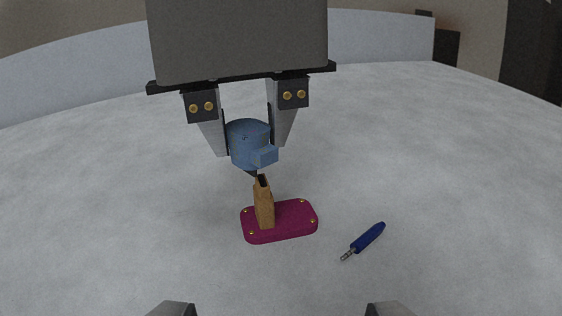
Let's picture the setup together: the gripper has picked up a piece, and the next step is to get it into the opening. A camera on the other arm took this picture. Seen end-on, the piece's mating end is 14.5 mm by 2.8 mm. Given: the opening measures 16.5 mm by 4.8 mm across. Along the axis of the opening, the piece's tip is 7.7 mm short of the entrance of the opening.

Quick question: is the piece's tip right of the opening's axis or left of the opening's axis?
left

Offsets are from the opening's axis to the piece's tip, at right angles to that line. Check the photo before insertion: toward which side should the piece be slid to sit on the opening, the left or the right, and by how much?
The right, 7.9 mm

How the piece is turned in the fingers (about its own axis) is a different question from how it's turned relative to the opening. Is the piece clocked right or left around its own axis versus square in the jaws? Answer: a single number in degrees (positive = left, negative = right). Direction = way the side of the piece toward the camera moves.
-29

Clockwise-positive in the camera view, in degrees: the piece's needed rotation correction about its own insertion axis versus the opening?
29°

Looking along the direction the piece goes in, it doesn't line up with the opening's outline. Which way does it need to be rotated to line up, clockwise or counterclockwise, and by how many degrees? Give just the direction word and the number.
clockwise 29

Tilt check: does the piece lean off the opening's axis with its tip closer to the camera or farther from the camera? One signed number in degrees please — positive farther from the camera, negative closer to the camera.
0

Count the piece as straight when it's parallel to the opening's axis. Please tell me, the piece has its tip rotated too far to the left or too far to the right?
Too far to the left.

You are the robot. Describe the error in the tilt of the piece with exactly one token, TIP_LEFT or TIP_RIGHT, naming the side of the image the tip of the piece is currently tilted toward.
TIP_LEFT

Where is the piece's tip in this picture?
[249, 172]

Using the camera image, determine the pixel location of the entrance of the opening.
[262, 180]

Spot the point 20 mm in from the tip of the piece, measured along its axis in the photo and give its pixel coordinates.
[248, 145]

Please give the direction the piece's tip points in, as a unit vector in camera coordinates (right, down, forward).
[-0.01, 0.88, 0.48]

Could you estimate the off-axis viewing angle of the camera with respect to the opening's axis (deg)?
57

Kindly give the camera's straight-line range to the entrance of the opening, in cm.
19.9 cm

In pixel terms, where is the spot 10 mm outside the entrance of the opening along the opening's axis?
[261, 167]

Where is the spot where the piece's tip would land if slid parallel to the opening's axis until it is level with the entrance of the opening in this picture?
[250, 182]

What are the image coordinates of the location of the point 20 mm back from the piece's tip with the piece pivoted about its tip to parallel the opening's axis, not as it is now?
[247, 145]
